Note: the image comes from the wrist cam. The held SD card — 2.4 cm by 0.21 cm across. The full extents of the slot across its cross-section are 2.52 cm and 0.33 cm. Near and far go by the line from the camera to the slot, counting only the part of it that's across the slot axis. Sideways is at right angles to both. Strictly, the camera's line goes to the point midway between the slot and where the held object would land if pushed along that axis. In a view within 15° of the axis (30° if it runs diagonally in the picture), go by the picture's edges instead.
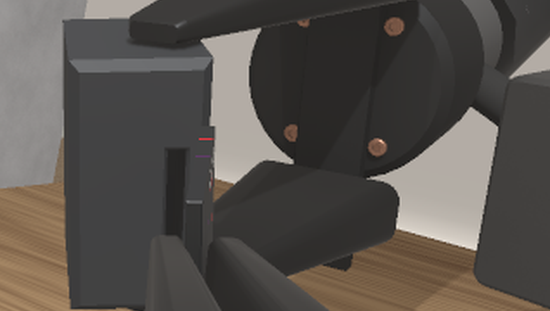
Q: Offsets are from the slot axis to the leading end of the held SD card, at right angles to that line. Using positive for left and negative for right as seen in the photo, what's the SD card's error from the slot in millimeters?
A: -6.3 mm

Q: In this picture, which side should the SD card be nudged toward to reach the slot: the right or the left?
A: It should be nudged toward the left.

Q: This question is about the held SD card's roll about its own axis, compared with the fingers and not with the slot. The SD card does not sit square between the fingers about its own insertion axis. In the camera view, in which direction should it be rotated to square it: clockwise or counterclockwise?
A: Clockwise

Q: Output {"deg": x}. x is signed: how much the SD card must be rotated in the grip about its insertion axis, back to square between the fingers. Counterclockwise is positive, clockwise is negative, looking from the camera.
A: {"deg": -5}

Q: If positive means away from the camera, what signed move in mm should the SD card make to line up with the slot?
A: +8.3 mm

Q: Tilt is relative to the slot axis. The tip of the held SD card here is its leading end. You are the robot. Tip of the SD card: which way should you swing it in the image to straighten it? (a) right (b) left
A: b

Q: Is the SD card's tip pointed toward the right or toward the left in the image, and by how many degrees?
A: Toward the right, 12°

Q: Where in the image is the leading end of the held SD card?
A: [207, 196]

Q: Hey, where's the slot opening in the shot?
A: [174, 216]

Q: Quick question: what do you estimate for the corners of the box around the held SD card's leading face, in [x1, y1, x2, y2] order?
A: [199, 125, 215, 264]

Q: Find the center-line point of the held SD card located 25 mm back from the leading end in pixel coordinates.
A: [196, 264]

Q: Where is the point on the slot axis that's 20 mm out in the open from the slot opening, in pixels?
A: [192, 266]

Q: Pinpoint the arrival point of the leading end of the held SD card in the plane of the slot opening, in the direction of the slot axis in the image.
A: [191, 164]
